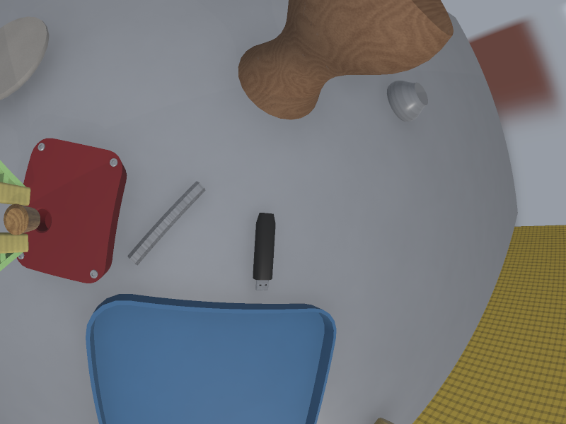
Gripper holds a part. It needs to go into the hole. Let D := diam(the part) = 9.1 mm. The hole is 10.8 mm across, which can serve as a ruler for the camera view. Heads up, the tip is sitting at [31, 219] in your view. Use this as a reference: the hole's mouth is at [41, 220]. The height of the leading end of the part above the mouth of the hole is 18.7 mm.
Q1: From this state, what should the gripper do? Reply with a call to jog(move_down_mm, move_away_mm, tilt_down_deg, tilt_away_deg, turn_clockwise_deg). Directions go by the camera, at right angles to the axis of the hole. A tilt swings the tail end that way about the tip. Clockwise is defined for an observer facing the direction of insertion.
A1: jog(0.2, 3.8, -1, 19, 0)
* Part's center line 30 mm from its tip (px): [17, 219]
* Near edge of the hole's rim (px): [50, 220]
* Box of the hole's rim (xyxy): [32, 208, 50, 231]
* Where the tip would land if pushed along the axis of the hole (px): [47, 219]
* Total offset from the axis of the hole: 4 mm
